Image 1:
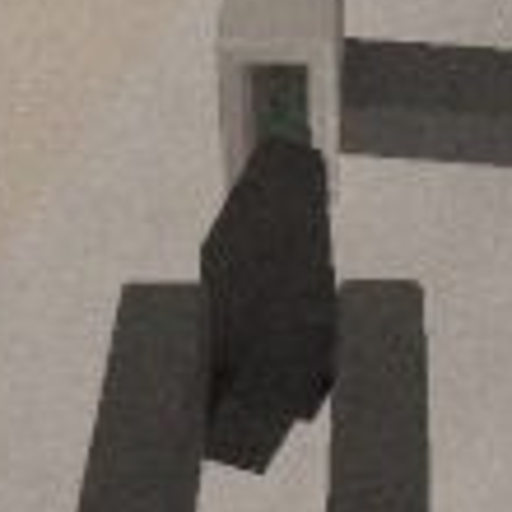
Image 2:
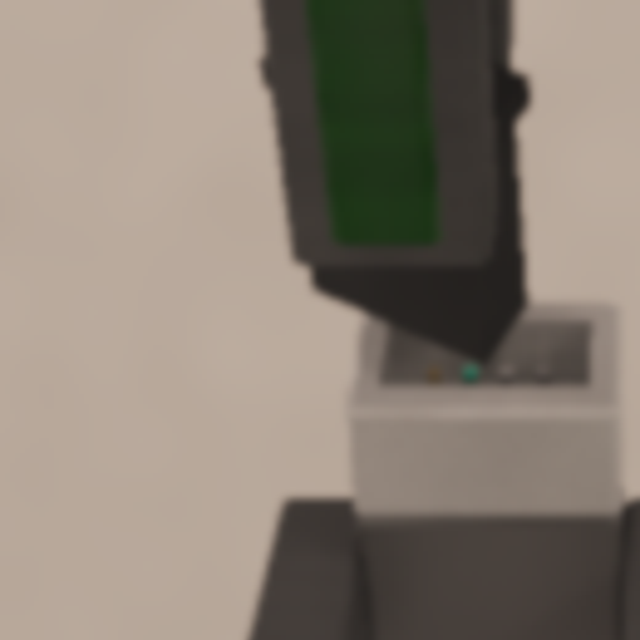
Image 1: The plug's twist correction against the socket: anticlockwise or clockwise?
The twist correction is anticlockwise.

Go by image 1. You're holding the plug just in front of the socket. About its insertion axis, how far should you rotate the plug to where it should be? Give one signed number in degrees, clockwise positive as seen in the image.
-27°

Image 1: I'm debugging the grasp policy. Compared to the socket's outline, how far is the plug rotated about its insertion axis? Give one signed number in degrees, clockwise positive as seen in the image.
27°

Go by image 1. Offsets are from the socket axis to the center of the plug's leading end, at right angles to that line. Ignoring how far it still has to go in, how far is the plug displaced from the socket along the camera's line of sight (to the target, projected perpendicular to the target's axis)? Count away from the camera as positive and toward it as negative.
+3.7 mm

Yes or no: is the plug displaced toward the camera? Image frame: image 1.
No

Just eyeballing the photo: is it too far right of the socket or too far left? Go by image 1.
It's too far left.

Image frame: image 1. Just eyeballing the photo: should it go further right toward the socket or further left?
It should go further right.

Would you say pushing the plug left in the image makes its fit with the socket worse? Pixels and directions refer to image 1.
Yes

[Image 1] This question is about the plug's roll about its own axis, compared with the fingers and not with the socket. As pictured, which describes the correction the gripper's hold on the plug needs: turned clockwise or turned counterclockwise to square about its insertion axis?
It needs to be turned counterclockwise.

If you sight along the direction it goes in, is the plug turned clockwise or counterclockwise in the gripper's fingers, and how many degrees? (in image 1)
Clockwise, 27 degrees

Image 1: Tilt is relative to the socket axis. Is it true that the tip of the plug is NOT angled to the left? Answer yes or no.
no

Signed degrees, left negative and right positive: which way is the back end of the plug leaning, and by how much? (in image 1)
+6°

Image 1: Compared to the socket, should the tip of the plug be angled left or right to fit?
Right.
